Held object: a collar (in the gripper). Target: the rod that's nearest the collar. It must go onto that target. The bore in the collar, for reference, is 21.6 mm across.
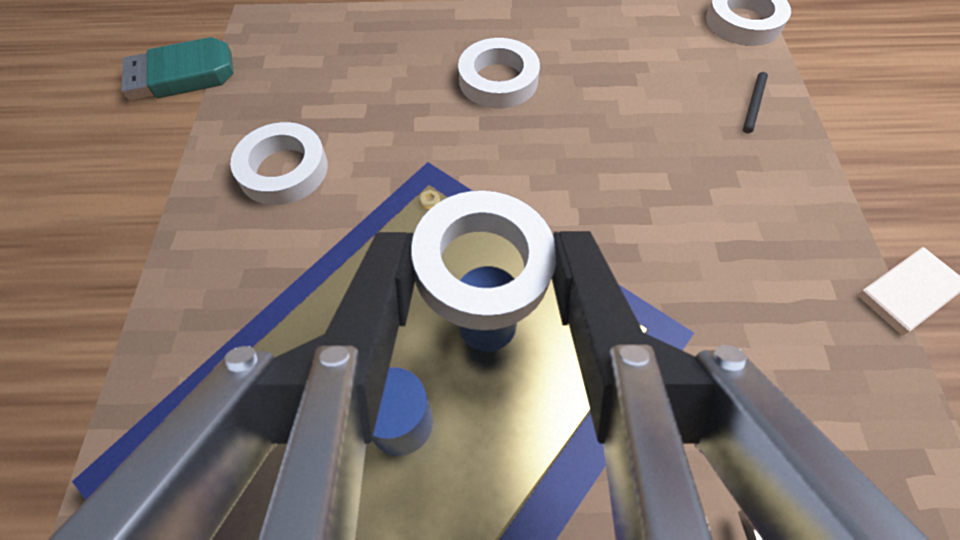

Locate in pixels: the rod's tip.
(487, 293)
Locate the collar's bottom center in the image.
(481, 267)
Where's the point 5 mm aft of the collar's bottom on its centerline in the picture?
(483, 257)
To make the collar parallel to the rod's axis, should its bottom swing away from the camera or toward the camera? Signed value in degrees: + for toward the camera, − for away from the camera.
+0.2
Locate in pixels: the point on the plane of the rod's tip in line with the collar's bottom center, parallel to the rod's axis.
(482, 287)
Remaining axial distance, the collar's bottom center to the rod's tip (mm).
11.0 mm
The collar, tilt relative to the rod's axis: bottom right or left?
left
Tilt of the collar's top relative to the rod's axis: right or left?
right
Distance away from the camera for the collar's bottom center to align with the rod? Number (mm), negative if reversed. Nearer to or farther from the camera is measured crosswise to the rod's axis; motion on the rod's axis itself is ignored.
-1.9
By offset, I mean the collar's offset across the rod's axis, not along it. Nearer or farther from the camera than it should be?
farther
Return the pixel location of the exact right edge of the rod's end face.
(520, 293)
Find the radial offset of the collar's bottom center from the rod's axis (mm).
2.4 mm
